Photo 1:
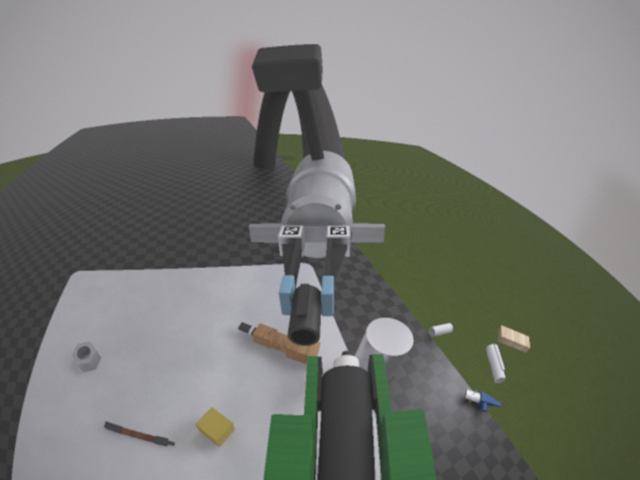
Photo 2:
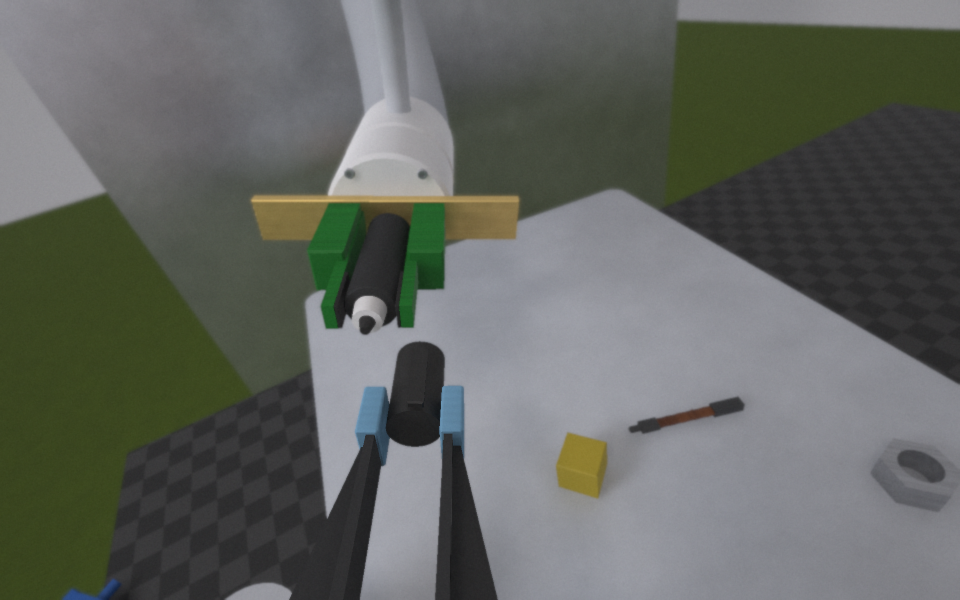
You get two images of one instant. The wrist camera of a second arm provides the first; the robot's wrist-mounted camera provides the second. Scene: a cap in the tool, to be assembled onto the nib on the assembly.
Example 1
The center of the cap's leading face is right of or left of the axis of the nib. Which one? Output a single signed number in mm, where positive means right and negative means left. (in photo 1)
-20.5
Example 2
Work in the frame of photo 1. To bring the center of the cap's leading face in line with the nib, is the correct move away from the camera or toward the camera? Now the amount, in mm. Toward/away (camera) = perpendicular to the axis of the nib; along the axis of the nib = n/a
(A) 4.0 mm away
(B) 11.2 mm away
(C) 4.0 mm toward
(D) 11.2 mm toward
C
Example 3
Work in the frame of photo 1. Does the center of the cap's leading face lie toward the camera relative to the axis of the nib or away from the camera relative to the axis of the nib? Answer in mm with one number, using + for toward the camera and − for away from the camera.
-4.0
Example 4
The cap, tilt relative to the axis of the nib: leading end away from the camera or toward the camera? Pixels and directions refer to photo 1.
Away
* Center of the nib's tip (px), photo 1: (346, 352)
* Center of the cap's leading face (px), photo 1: (303, 337)
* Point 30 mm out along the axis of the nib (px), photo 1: (345, 306)
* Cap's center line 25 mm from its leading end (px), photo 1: (307, 301)
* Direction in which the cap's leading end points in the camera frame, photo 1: [-0.04, 0.56, -0.82]
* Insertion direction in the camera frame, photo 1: [-0.05, 0.54, -0.84]
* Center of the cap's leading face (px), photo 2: (421, 358)
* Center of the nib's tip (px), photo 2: (364, 331)
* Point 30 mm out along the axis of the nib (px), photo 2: (347, 396)
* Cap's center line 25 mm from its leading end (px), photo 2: (415, 416)
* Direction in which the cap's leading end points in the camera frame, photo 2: [-0.04, -0.59, 0.81]
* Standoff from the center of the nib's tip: 11.1 mm
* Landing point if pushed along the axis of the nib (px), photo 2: (423, 336)
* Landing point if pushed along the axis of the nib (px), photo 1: (301, 355)
